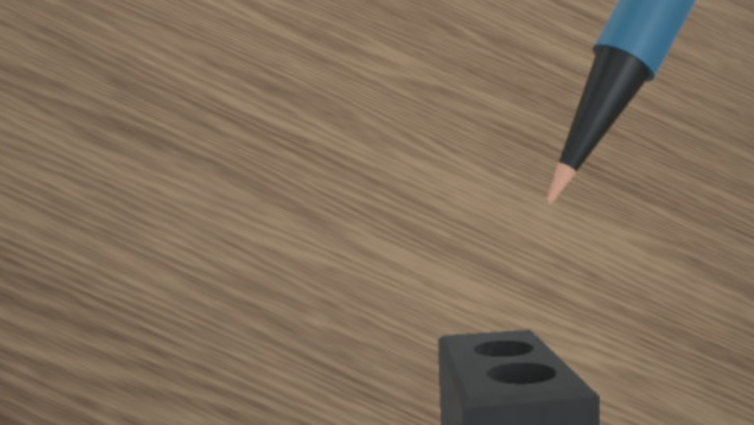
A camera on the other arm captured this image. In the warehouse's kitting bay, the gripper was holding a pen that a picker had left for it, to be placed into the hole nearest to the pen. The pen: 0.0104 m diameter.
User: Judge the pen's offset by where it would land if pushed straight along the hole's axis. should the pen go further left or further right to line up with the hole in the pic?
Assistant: further left
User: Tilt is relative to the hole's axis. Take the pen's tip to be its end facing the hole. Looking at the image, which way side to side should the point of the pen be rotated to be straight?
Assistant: Right
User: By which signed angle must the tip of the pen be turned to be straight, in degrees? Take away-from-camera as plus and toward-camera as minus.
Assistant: +6°
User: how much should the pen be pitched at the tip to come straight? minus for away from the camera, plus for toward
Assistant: -6°
